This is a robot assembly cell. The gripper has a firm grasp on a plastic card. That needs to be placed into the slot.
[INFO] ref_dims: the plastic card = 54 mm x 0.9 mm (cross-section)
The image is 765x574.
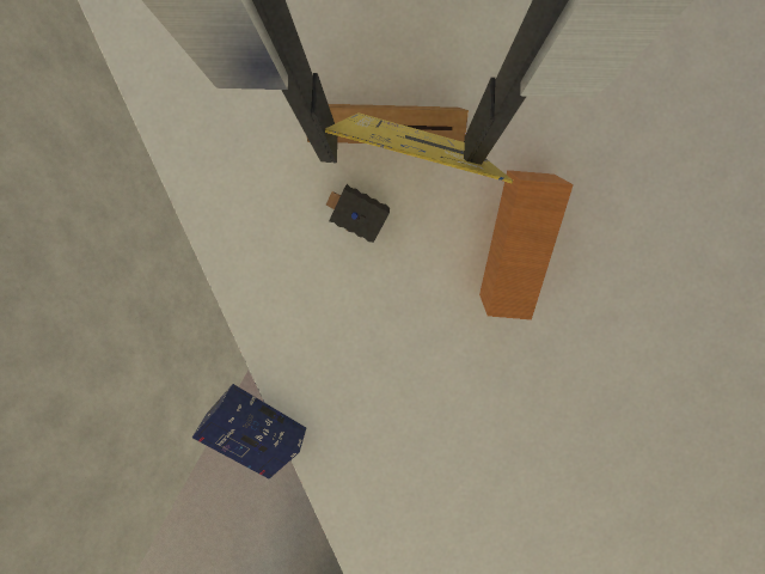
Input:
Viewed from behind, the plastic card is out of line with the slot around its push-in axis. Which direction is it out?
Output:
Clockwise

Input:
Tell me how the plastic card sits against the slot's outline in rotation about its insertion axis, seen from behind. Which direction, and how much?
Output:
Clockwise, 13 degrees

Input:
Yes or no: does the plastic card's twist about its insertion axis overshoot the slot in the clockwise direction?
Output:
Yes

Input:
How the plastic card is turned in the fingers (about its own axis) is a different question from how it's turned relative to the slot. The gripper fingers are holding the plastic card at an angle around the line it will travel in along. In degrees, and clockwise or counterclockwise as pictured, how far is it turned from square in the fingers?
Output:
13 degrees, clockwise

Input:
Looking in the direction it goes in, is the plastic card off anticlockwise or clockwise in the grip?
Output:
clockwise

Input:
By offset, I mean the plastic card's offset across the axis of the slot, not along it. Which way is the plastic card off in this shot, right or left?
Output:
It's off to the right.
